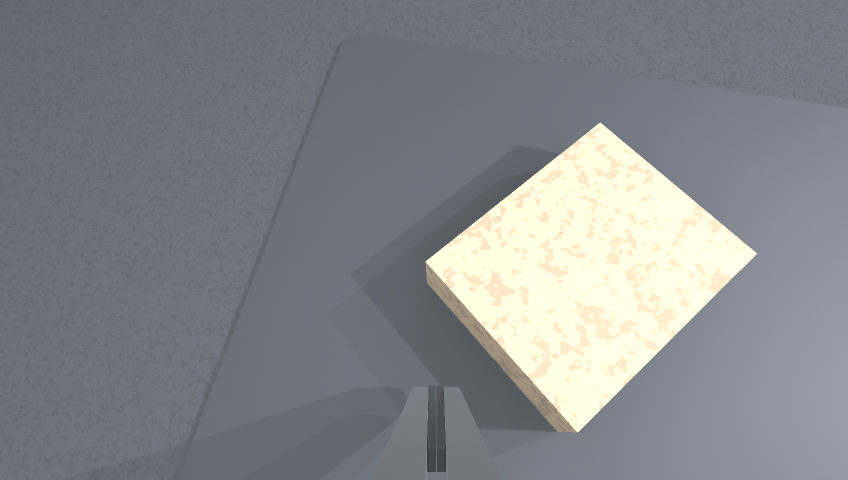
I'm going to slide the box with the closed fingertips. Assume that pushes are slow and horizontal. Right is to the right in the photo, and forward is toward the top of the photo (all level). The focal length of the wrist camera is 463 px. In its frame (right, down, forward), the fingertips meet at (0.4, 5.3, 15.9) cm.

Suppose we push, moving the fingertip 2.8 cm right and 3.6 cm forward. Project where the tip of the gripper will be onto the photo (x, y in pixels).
(511, 292)

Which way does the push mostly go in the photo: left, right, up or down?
up

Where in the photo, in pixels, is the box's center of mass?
(579, 269)

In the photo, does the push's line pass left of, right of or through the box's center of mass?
Left of it

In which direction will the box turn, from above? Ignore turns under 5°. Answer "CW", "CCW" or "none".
CW

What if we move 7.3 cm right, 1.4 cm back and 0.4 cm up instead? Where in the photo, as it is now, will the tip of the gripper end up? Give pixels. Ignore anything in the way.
(665, 441)

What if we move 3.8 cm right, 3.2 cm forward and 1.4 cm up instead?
(546, 292)

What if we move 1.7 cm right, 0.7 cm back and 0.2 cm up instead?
(486, 416)
